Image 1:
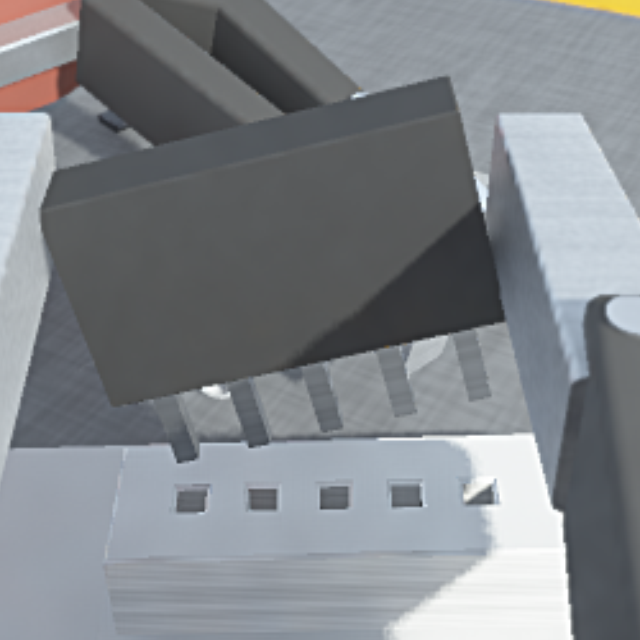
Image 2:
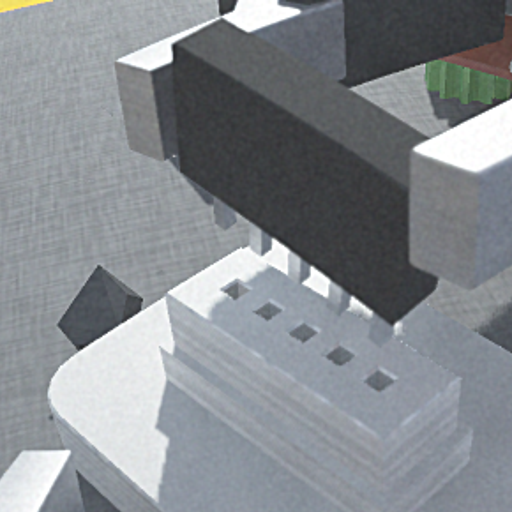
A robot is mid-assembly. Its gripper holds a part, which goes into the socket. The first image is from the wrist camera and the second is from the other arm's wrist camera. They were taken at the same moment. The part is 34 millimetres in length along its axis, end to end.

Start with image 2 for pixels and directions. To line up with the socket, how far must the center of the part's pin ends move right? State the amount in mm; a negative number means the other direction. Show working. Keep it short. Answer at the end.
Leading end at (298, 277), socket at (303, 330)
Gap along the axis ≈ 10.5 mm
Pushed straight in, it lands at (302, 330)
Its miss has a component of 0.9 px left
Scale that way ≈ 6.39 px/mm
Offset = 0.9 / 6.39 = 0.1 mm
=> +0.1
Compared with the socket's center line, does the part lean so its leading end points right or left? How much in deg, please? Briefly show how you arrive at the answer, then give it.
Leading end at (298, 277)
30 mm back along its center line: (307, 121)
If it were straight, that would be at (288, 95)
The difference has a component of 17.1 px right
At about 8.01 px/mm, that's 17.1 / 8.01 = 2.1 mm
Its upper end leans asin(2.1 / 30) = 4° that way, so its leading end points left
=> 4° left
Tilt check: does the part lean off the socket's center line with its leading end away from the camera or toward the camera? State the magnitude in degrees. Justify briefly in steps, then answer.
Leading end at (298, 277)
30 mm back along its center line: (307, 121)
If it were straight, that would be at (288, 95)
The difference has a component of 22.0 px toward the camera
At about 3.47 px/mm, that's 22.0 / 3.47 = 6.3 mm
Its upper end leans asin(6.3 / 30) = 12° that way, so its leading end points away from the camera
=> 12° away
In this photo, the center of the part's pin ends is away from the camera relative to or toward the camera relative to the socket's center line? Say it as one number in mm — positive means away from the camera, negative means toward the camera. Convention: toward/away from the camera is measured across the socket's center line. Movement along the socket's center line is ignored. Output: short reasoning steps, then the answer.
Image 2: leading end at (298, 277), socket at (303, 330)
Image 1: leading end at (332, 423), socket at (334, 494)
Let g be the gap along the axis, d the offset away from image 2's camera, and s the offset to the right in image 2
s ≈ -0.1 mm
In image 2 it looks 8.0 mm out along the axis: 0.75 g + 0.66 d = 8.0
In image 1 it looks 7.3 mm out along the axis: 0.7 g - 0.49 d - 0.52 s = 7.3
Solving: g = 10.5 mm, d = 0.2 mm
=> +0.2
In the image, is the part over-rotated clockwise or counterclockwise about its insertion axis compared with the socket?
counterclockwise
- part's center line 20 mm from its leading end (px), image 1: (283, 267)
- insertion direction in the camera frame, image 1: [0.06, 0.86, 0.51]
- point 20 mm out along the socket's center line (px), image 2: (296, 224)
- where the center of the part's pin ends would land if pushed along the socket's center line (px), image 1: (335, 494)
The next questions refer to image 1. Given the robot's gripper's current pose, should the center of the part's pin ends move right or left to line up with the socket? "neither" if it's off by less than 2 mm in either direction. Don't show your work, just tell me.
neither
